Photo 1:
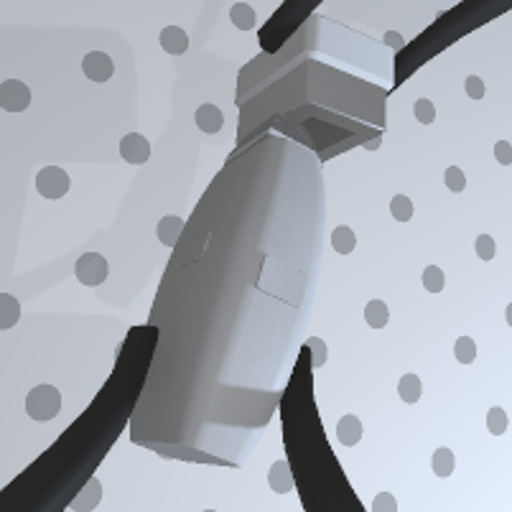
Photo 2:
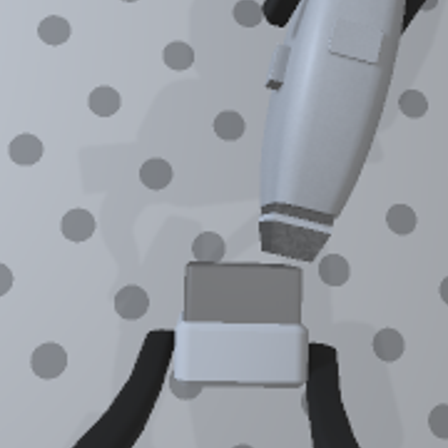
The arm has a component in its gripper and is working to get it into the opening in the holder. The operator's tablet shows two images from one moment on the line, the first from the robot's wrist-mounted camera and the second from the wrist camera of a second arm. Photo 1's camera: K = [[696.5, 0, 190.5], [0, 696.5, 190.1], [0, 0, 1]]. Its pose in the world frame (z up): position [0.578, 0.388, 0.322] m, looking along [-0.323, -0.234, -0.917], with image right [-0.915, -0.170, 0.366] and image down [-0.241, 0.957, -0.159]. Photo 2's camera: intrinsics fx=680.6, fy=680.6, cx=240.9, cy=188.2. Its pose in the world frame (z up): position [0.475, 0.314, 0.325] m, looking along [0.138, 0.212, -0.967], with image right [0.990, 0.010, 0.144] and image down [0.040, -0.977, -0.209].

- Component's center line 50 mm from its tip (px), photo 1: (219, 324)
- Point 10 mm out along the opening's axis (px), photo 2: (241, 220)

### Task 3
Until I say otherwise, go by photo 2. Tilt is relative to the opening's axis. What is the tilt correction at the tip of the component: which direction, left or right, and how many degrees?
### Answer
Right, 12°

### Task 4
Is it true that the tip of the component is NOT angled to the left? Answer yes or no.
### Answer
no

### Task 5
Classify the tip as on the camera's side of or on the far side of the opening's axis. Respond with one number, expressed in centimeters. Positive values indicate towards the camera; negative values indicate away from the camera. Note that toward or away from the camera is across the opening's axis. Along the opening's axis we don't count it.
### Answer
0.06

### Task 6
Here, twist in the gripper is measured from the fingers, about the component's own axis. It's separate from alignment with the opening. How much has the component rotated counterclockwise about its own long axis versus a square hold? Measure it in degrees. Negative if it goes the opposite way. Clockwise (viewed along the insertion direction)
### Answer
-29
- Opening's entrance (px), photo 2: (239, 264)
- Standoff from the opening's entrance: 0.20 cm
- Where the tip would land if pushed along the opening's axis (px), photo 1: (276, 125)
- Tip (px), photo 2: (285, 256)
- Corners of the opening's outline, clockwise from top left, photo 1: (261, 145), (311, 116), (356, 133), (302, 160)
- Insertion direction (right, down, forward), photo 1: [0.12, -0.93, 0.35]
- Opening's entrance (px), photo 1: (306, 139)

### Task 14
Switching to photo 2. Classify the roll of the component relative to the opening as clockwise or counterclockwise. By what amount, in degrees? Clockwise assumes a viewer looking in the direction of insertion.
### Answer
Counterclockwise, 3°

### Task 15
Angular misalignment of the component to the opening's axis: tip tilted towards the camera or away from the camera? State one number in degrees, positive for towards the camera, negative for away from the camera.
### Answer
1
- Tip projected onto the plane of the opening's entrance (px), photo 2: (285, 265)

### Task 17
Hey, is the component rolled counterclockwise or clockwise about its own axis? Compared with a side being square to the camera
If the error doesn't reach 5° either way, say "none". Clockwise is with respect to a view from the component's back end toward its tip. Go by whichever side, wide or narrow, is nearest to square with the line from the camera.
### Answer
Counterclockwise
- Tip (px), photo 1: (275, 132)
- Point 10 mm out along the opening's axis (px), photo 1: (304, 176)
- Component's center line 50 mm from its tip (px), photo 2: (333, 46)
